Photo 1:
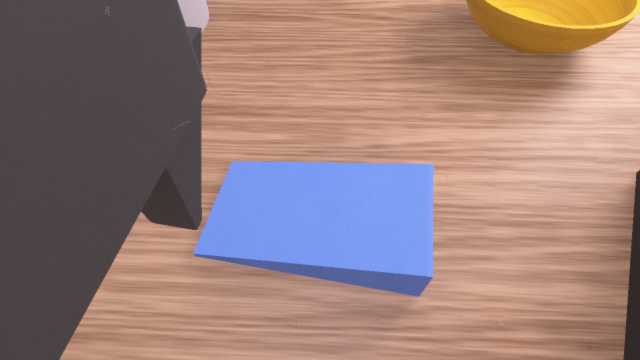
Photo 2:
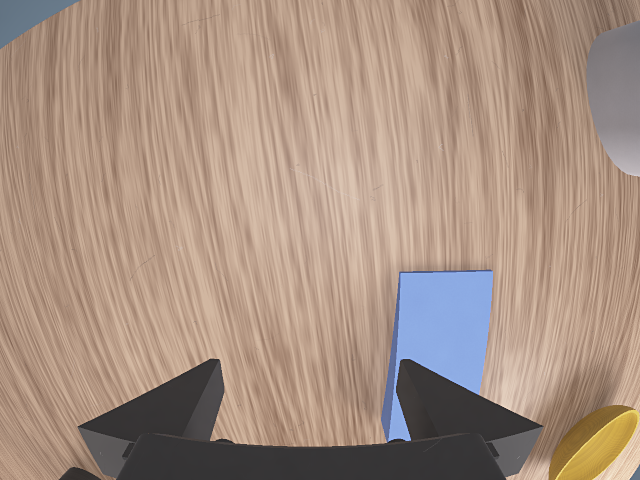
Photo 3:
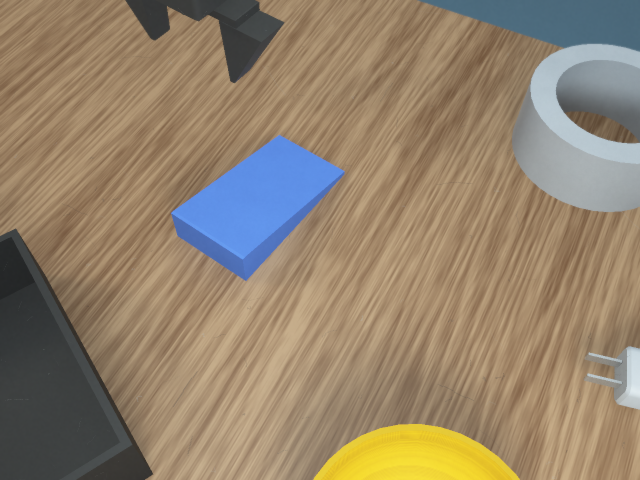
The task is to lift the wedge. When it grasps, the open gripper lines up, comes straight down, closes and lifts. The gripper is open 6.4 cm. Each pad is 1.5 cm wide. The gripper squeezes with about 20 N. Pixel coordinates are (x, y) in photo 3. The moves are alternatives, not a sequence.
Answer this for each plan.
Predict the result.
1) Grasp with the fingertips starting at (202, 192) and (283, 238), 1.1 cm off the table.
It's held firmly, and lifts cleanly.
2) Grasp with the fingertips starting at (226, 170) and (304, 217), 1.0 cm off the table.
It's held firmly, and lifts cleanly.
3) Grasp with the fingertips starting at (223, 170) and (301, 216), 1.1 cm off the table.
It's held firmly, and lifts cleanly.
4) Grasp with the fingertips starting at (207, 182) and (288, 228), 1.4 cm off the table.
It's held firmly, and lifts cleanly.
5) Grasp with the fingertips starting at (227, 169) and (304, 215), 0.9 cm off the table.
It's held firmly, and lifts cleanly.
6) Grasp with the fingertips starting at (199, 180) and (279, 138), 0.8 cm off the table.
It slips out as the fingers close.
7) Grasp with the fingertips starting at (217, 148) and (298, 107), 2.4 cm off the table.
The fingers miss it, and close on air.
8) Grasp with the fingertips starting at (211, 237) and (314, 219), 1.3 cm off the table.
A finger hits the wedge on the way in.
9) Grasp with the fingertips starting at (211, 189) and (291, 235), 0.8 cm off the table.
It's held firmly, and lifts cleanly.
